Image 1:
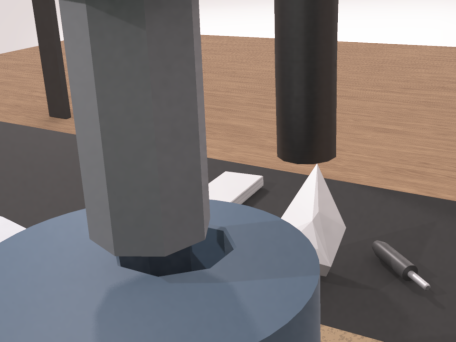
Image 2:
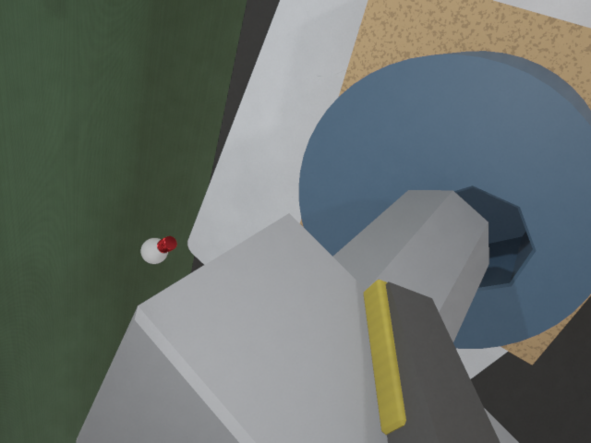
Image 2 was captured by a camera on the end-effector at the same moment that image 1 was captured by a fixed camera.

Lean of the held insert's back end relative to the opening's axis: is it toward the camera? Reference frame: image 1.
Yes
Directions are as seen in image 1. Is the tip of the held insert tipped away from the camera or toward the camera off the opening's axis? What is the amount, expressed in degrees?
Away, 2°
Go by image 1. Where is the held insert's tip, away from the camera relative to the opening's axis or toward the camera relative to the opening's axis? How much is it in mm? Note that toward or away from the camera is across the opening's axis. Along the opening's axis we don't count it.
Toward, 9 mm
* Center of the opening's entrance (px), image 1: [174, 245]
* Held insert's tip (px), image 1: [151, 228]
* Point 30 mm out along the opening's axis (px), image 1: [167, 166]
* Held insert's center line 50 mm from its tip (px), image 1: [138, 82]
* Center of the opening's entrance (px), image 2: [469, 242]
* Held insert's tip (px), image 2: [433, 239]
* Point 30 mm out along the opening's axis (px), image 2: [450, 276]
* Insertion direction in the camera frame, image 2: [0.52, -0.34, 0.78]
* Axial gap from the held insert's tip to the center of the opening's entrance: 12 mm
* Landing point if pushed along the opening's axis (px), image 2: [441, 228]
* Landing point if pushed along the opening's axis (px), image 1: [154, 259]
